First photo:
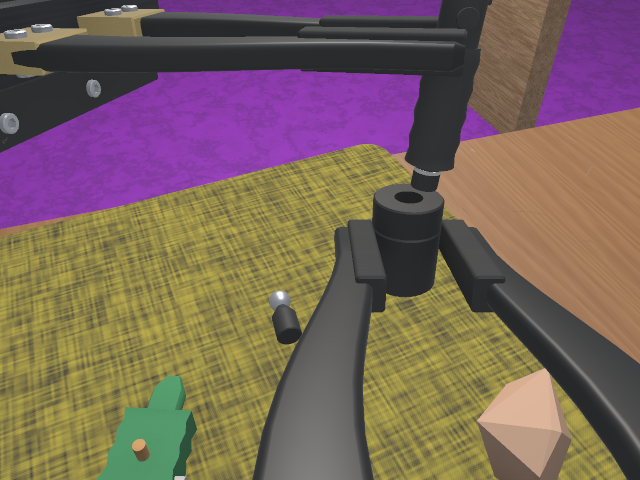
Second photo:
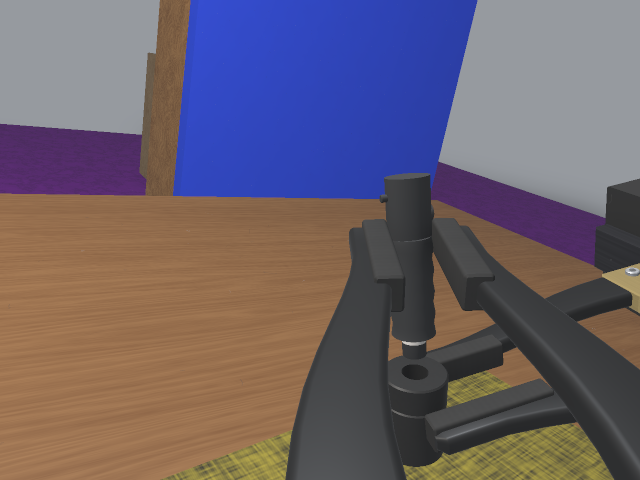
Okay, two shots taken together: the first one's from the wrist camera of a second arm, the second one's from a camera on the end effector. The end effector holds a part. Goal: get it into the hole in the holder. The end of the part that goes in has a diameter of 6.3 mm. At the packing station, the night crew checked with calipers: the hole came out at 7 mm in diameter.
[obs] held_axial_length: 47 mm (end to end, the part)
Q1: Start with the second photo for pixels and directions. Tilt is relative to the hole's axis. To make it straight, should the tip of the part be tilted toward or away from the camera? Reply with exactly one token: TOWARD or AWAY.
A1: AWAY
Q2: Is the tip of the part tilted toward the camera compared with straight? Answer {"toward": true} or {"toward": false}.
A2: {"toward": true}
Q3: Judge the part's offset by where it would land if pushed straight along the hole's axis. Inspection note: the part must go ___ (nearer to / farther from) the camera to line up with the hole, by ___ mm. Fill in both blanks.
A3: Nearer to, 3.3 mm
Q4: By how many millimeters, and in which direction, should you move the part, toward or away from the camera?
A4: 3.3 mm toward the camera
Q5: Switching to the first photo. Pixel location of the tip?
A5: (423, 186)
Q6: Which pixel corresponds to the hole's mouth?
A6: (408, 197)
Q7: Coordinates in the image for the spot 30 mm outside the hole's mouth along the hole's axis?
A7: (420, 70)
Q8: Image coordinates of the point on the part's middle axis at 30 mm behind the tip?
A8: (452, 55)
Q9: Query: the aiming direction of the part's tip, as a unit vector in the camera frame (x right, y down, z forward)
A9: [-0.12, 0.88, 0.47]
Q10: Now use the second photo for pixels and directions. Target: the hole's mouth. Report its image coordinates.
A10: (415, 371)
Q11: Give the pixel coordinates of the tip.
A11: (414, 354)
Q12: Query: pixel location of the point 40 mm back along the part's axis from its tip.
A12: (408, 205)
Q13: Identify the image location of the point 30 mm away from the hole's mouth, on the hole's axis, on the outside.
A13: (419, 266)
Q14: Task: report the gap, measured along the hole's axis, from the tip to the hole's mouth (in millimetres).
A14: 3.3 mm
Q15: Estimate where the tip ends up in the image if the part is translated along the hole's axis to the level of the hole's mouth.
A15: (414, 364)
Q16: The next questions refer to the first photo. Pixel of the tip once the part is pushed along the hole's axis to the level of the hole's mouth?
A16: (422, 199)
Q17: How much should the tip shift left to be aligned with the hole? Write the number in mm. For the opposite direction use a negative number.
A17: 3.3
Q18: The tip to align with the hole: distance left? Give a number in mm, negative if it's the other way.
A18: 3.3
